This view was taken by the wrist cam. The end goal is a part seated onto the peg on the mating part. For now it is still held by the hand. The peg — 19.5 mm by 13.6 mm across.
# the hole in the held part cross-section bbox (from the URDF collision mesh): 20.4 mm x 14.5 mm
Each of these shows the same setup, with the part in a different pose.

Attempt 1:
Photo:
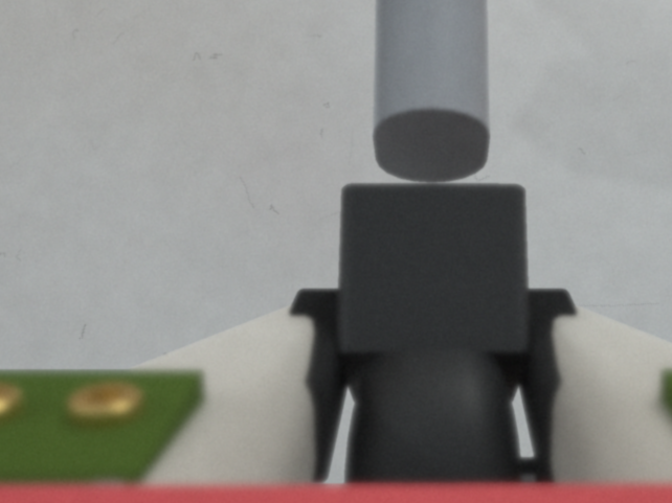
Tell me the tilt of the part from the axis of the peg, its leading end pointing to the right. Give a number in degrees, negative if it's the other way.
0

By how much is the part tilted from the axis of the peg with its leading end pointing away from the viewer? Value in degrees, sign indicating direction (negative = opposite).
0

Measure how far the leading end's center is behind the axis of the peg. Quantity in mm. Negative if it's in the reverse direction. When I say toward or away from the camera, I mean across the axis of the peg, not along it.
-0.3

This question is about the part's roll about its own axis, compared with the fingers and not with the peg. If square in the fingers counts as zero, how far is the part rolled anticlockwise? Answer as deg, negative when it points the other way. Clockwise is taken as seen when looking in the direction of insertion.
0

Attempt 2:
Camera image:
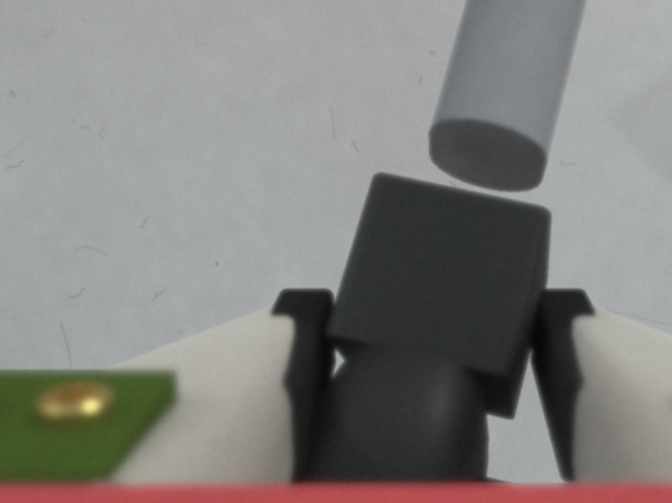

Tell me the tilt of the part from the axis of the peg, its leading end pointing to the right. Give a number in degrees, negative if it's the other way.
0

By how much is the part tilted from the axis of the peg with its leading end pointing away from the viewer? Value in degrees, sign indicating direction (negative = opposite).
1

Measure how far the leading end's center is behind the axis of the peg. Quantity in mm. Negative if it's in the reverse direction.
2.7

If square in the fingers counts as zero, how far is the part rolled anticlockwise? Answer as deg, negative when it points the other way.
6

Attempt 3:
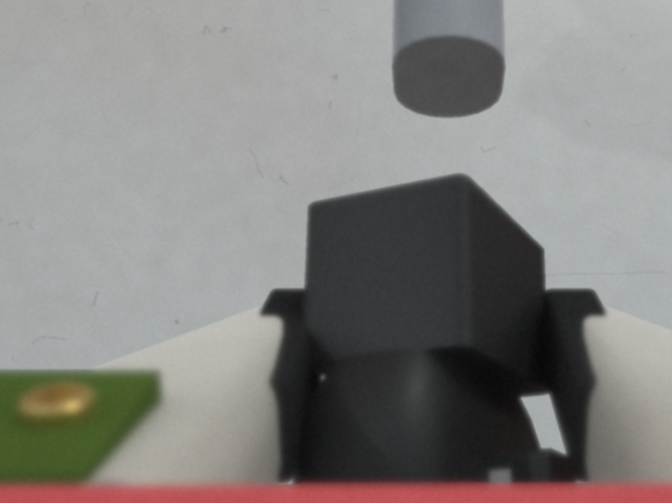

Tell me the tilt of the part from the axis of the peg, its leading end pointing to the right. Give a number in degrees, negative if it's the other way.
0

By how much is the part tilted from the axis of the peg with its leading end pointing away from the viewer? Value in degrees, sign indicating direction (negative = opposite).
0

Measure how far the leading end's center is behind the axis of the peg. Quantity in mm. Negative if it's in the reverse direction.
-1.2

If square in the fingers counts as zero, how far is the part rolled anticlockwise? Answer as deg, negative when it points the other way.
25
